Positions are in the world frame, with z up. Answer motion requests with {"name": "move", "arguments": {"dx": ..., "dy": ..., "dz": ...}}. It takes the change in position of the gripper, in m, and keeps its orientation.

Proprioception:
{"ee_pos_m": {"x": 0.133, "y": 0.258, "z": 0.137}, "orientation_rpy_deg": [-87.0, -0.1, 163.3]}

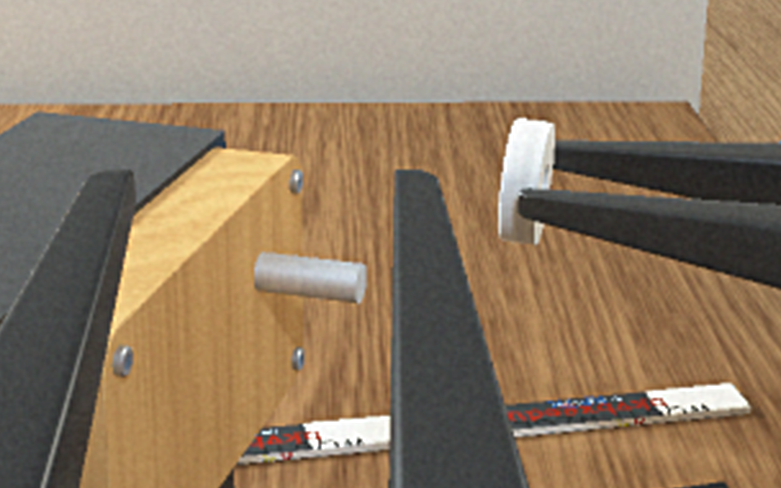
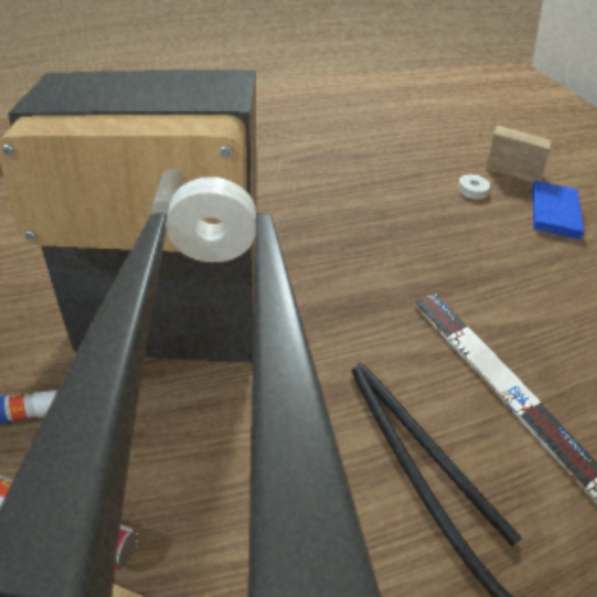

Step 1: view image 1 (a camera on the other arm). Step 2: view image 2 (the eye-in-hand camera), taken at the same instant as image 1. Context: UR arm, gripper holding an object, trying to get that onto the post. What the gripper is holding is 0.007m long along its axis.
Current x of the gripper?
0.133
